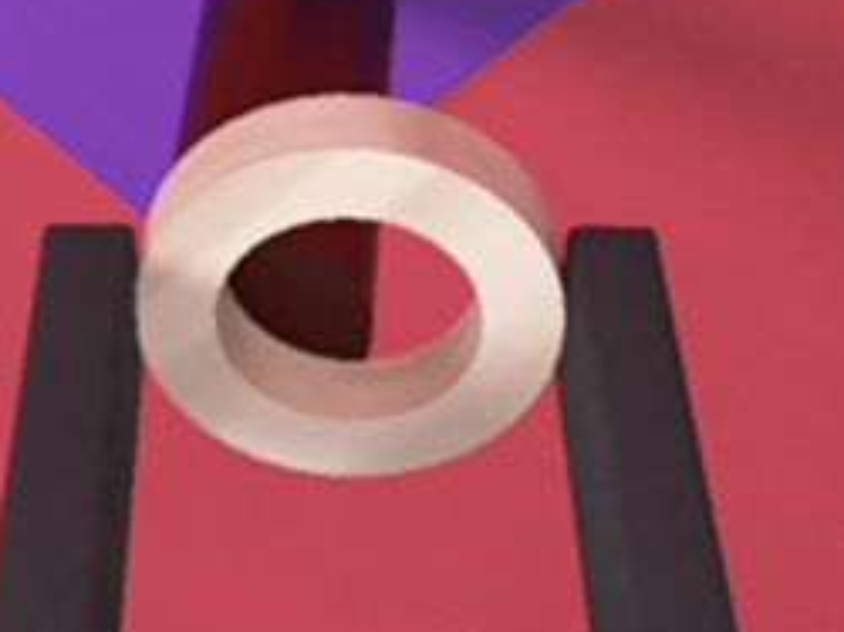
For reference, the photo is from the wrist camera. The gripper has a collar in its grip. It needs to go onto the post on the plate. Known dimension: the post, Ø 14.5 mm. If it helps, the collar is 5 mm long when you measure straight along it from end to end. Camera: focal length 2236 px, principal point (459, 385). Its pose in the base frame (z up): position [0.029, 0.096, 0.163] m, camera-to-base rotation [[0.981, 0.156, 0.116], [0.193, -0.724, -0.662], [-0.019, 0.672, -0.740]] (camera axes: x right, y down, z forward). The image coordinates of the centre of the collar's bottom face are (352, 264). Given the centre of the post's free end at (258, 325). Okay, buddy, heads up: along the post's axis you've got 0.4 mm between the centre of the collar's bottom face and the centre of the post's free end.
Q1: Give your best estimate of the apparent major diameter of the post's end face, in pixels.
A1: 231 px
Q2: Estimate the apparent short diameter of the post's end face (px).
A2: 173 px
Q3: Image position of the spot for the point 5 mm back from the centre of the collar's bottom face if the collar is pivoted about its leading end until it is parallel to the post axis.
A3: (348, 317)
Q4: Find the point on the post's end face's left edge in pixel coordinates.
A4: (143, 313)
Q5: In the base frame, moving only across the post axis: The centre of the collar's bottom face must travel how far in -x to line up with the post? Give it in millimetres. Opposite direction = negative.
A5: 5.0
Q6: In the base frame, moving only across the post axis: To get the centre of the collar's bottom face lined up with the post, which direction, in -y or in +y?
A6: -y
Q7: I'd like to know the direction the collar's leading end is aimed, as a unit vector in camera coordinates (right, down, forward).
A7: [0.00, -0.67, 0.74]
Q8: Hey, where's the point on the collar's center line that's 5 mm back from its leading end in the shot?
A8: (349, 317)
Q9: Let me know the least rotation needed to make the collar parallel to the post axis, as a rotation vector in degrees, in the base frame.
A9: [0, -1, 0]
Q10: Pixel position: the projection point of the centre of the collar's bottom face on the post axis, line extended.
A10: (257, 329)
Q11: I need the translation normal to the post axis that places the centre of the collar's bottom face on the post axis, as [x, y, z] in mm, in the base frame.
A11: [-5.0, -6.5, 0.0]
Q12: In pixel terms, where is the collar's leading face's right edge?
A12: (557, 284)
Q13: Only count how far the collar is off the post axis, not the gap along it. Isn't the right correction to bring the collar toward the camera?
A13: No
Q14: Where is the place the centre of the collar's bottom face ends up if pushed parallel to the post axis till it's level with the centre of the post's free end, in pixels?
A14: (353, 260)
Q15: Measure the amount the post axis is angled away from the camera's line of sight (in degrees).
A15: 41°
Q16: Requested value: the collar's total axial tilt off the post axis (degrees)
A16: 1°
